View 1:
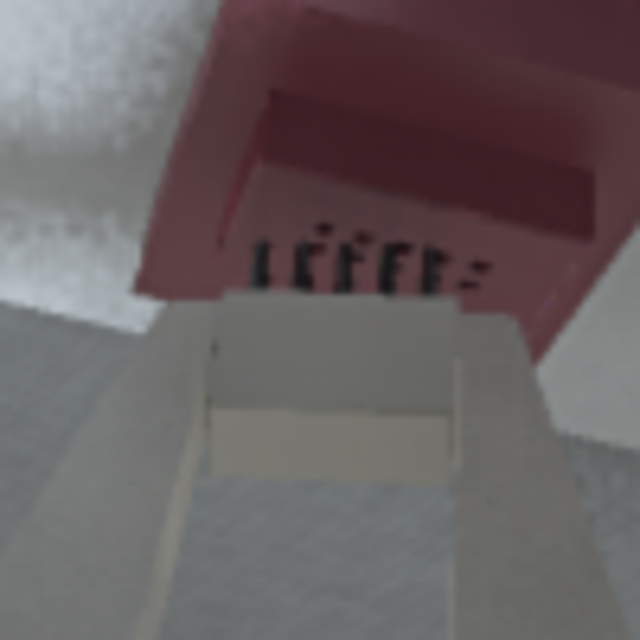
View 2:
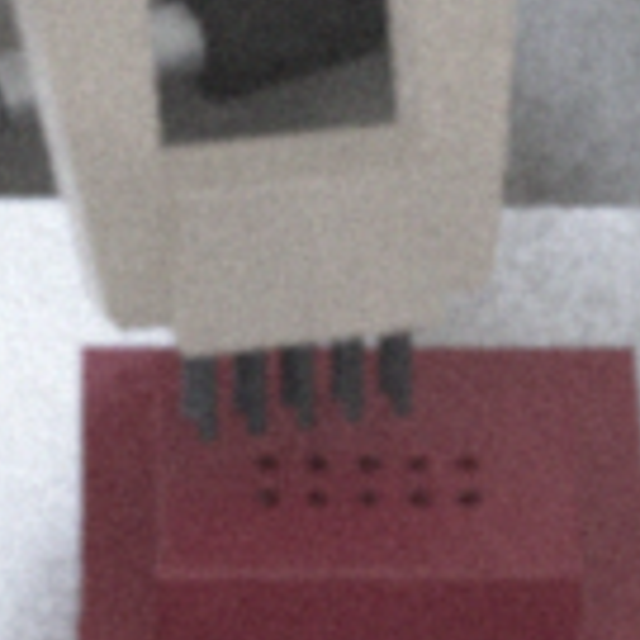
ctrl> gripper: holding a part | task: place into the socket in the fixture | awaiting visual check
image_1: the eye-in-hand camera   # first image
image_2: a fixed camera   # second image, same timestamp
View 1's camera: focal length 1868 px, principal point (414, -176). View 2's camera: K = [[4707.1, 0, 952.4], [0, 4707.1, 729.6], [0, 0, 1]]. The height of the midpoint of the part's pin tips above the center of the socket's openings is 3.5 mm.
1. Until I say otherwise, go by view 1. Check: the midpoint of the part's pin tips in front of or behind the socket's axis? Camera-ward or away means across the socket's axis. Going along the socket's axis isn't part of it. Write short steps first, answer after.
View 1: leading end at (346, 264), socket at (397, 258)
View 2: leading end at (298, 414), socket at (367, 478)
Let g be the gap along the axis, d the offset away from view 1's camera, and s the offset to the right in view 1
s ≈ -4.2 mm
In view 1 it looks 1.0 mm out along the axis: 0.86 g + 0.51 d + 0.01 s = 1.0
In view 2 it looks 4.3 mm out along the axis: 0.72 g - 0.67 d + 0.17 s = 4.3
Solving: g = 3.5 mm, d = -3.8 mm
Answer: In front
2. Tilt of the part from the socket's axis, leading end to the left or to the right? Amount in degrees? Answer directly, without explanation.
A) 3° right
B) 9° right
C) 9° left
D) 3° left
D
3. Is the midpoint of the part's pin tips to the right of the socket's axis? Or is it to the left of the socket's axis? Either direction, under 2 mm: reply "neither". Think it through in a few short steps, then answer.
Leading end at (346, 264), socket at (397, 258)
Gap along the axis ≈ 3.5 mm
Pushed straight in, it lands at (351, 228)
Its miss has a component of 49.1 px to the left
Scale that way ≈ 11.65 px/mm
Offset = 49.1 / 11.65 = 4.2 mm
Answer: Left
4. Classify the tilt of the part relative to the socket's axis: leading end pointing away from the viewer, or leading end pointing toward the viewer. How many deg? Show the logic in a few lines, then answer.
If it were straight, the part would be seen about 60° from end-on
It's seen about 43° from end-on
Its rear end leans 60 - 43 = 17° toward the viewer, so its leading end points away from the viewer
Answer: 17° away
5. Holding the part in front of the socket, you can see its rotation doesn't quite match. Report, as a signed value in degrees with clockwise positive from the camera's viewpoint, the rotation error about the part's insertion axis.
-16 degrees
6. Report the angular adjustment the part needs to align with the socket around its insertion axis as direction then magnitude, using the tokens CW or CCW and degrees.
CW 16
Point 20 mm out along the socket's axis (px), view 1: (368, 479)
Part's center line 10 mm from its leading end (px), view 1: (338, 353)
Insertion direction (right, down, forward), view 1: [0.11, -0.72, 0.69]
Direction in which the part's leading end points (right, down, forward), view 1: [0.03, -0.50, 0.87]
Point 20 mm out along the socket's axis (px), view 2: (376, 264)
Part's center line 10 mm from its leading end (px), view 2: (298, 284)
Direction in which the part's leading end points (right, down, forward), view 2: [-0.07, 0.86, 0.50]
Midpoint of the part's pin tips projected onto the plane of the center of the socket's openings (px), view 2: (297, 449)
